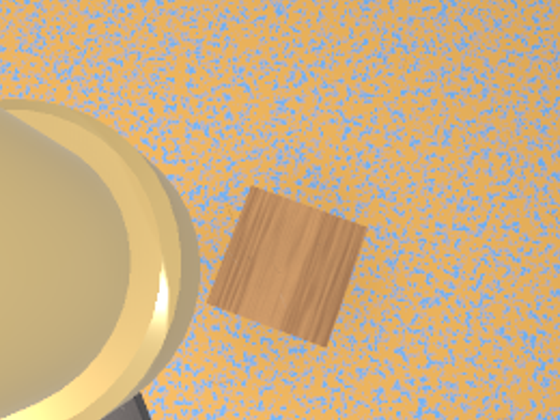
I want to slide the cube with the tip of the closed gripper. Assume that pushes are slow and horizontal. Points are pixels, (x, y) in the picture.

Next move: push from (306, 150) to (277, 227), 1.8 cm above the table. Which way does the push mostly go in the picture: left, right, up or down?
down

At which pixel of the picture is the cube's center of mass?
(288, 267)

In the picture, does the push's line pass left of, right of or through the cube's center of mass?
Left of it

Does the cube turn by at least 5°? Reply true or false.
true
